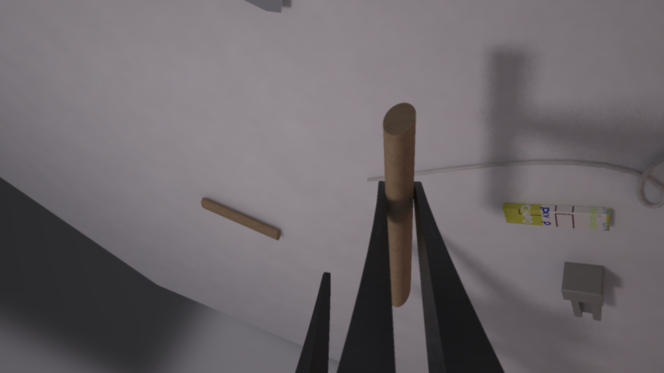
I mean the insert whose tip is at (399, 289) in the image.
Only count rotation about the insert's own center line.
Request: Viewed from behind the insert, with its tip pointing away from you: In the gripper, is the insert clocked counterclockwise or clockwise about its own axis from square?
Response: clockwise
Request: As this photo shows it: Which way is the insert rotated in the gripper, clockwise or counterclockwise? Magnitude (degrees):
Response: clockwise, 14 deg
